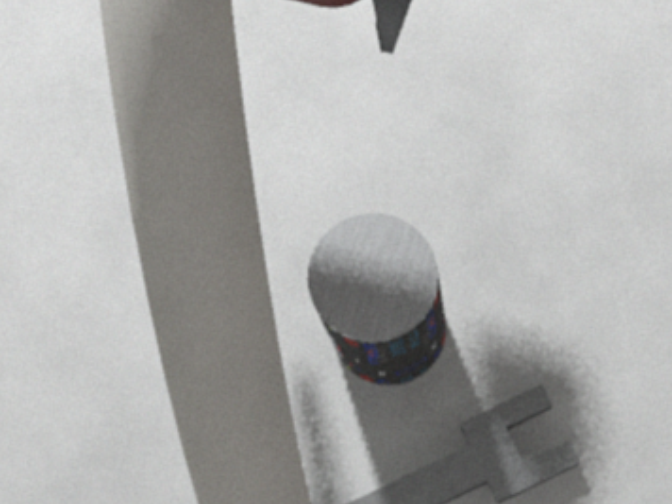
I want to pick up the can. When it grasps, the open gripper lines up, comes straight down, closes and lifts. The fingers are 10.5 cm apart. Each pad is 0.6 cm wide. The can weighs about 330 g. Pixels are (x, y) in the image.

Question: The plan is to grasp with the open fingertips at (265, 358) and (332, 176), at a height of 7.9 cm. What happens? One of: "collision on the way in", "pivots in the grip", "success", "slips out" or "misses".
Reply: misses
